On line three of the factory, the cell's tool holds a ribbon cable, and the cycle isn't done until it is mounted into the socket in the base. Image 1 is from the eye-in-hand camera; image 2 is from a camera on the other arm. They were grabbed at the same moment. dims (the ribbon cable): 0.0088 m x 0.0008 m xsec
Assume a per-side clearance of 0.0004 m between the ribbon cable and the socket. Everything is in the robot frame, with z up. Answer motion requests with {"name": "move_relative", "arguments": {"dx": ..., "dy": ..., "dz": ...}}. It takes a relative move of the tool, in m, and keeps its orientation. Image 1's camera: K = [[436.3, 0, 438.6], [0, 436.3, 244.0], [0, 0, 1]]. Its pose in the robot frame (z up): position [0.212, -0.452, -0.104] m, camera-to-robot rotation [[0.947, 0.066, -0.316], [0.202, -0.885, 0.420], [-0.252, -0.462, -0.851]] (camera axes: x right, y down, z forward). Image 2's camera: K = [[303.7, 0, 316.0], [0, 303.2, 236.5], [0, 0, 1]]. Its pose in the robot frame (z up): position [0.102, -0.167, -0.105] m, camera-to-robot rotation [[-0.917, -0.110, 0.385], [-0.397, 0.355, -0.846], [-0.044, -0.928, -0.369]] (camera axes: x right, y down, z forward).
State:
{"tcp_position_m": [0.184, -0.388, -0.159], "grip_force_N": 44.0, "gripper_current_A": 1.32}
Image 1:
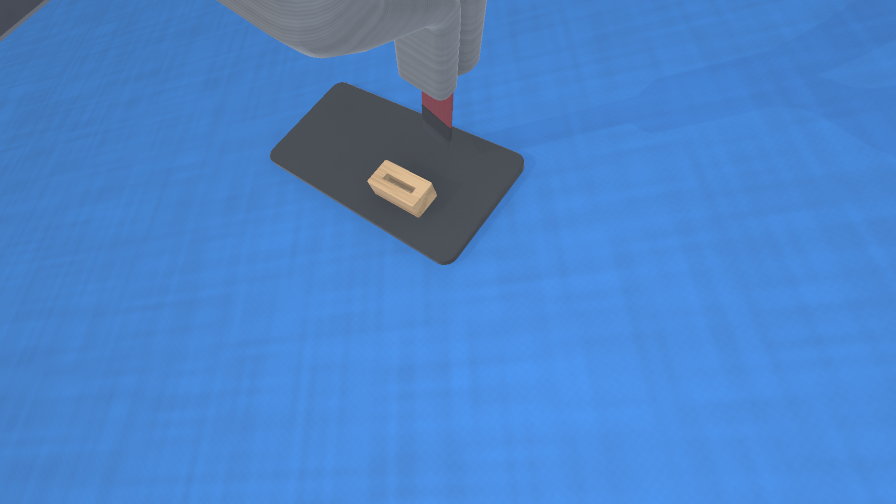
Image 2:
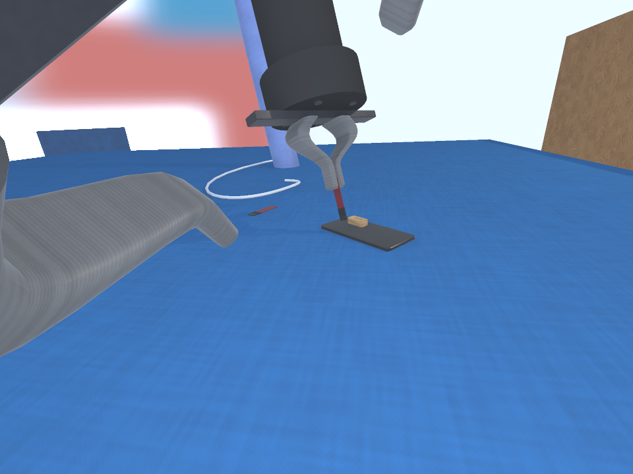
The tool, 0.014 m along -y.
{"name": "move_relative", "arguments": {"dx": 0.000, "dy": -0.014, "dz": 0.000}}
